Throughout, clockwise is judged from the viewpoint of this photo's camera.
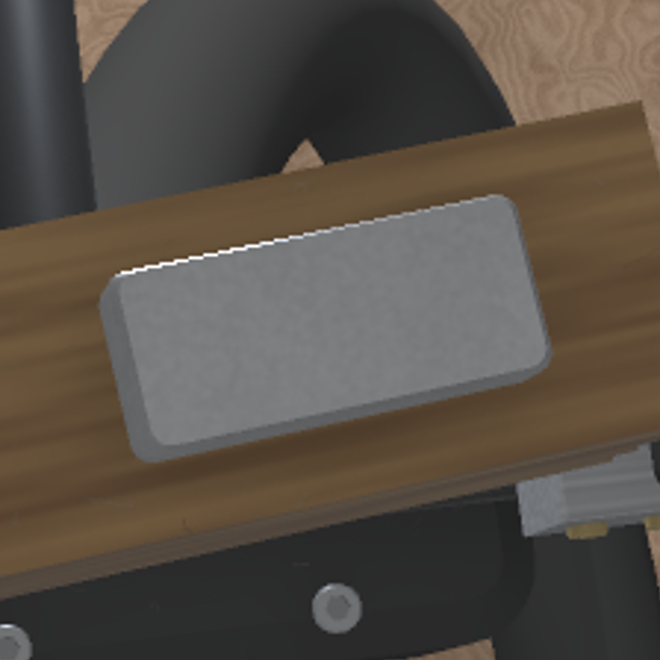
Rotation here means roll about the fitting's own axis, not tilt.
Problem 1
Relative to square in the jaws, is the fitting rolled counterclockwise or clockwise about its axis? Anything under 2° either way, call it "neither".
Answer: counterclockwise
